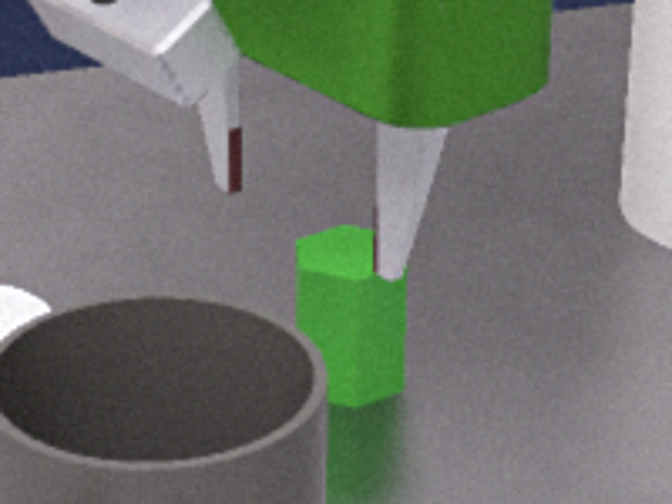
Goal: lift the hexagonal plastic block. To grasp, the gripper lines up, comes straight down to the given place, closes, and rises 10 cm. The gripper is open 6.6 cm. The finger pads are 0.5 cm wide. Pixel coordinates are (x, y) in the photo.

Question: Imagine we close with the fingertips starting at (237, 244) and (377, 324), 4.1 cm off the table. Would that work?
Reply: No
